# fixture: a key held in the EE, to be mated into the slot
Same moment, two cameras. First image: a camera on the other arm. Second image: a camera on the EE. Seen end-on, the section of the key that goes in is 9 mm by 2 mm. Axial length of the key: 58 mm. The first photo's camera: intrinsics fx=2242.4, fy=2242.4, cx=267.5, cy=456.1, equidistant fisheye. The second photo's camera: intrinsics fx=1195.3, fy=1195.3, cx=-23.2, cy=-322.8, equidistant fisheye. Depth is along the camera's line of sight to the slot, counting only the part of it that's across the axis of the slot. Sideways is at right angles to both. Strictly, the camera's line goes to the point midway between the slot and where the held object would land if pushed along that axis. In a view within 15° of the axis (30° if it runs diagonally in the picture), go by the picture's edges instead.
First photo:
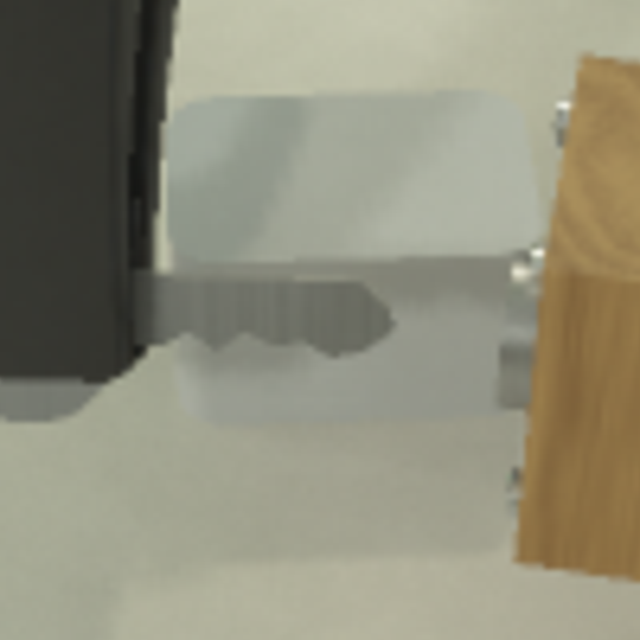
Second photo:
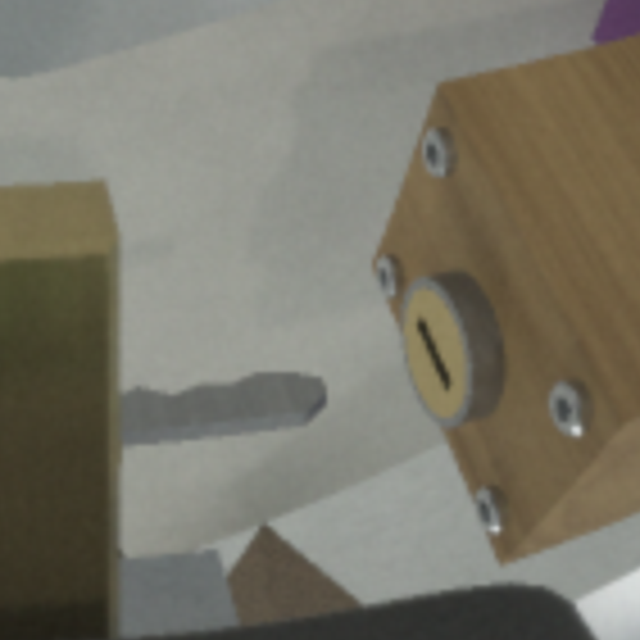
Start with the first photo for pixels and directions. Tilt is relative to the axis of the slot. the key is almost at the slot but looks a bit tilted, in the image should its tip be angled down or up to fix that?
its tip should be angled down.
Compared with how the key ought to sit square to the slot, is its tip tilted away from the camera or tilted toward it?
Toward it
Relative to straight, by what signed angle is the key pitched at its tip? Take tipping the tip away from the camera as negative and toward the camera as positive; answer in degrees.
+3.2°
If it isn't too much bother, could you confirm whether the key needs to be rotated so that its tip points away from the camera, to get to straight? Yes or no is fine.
Yes
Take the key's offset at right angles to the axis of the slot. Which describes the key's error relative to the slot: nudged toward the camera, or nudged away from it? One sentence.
It's nudged toward the camera.
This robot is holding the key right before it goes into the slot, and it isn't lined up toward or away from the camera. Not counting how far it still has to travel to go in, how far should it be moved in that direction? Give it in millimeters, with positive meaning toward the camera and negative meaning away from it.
-1.5 mm
